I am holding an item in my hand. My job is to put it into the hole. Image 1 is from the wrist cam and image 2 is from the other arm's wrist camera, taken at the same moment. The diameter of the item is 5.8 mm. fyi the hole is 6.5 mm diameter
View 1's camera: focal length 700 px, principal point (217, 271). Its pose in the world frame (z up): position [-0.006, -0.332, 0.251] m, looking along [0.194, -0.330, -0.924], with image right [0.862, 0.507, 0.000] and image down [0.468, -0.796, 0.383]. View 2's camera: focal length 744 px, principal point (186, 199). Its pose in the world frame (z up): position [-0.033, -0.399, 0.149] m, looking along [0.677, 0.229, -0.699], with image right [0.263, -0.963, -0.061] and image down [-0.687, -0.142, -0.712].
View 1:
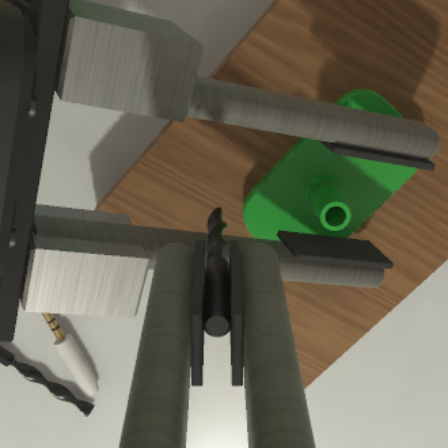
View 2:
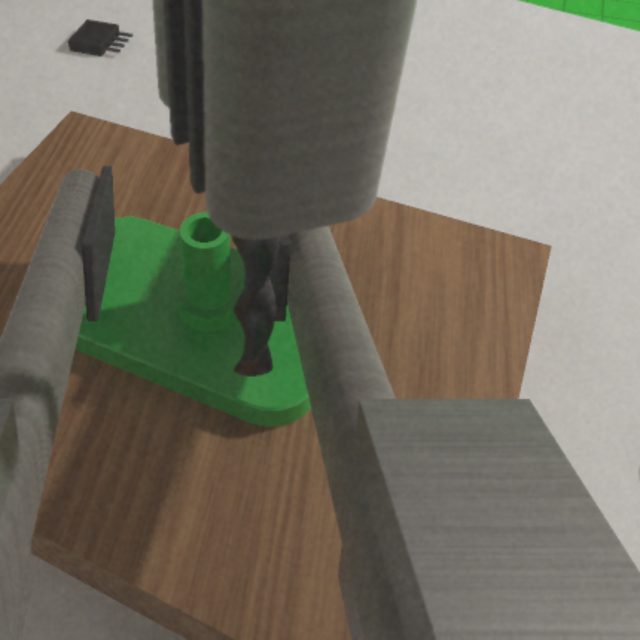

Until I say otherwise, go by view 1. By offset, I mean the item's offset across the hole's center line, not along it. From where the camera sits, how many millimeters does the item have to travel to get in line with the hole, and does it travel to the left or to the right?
34.2 mm, to the right
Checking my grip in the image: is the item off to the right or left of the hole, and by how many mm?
Left, 34.2 mm
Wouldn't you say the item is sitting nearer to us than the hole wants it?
Yes
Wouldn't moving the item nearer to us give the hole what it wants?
No
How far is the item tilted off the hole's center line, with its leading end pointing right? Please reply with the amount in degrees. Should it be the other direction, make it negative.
0
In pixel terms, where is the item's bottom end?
(217, 216)
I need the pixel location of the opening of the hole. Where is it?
(335, 216)
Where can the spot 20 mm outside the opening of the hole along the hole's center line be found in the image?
(346, 238)
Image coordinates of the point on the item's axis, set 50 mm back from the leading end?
(217, 285)
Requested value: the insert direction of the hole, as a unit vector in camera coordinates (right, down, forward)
[0.00, -0.38, 0.92]
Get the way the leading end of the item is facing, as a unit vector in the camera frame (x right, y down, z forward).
[0.00, -0.39, 0.92]
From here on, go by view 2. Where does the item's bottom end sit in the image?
(253, 368)
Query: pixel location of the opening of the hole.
(204, 229)
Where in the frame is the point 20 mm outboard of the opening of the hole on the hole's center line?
(199, 149)
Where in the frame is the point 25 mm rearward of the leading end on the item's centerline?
(255, 256)
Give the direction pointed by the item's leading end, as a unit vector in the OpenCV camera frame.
[0.05, 0.71, 0.70]
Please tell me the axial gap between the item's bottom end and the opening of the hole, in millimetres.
7.9 mm
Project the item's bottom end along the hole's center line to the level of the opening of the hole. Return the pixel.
(253, 397)
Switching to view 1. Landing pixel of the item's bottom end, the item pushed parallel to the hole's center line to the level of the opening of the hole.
(217, 207)
